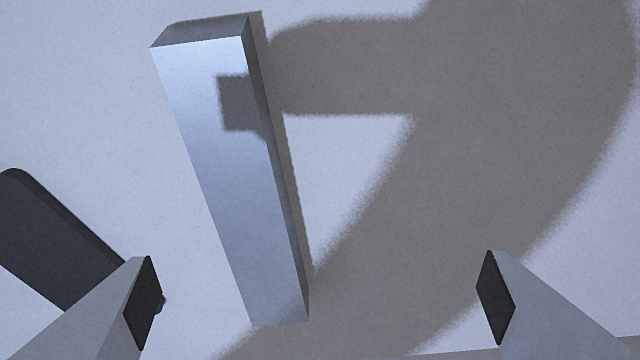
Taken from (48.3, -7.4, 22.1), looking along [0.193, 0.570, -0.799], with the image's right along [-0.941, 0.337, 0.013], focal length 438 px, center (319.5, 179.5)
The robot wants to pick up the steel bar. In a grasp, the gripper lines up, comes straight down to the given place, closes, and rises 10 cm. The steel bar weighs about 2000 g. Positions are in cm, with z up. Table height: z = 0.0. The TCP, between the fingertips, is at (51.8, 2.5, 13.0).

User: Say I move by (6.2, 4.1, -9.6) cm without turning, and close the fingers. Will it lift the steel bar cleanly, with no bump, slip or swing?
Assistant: No.
